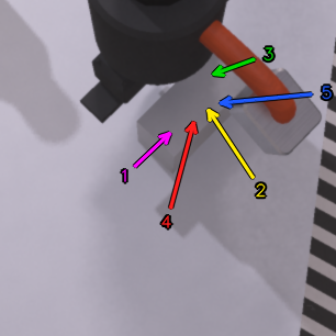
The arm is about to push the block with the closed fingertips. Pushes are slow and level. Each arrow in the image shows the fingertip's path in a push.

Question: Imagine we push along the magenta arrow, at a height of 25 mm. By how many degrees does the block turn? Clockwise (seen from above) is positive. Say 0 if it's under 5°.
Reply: 0
